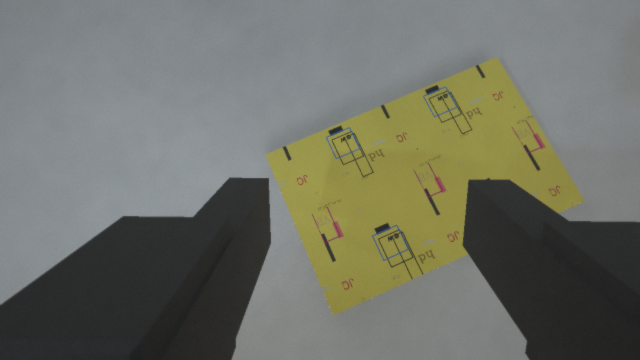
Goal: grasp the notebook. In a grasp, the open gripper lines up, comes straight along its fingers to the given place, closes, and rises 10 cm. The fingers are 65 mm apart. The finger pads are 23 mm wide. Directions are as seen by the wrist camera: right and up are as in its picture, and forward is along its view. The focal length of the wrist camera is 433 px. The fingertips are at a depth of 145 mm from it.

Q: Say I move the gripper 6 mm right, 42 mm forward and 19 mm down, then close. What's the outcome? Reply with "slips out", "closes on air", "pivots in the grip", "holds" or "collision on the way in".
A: closes on air
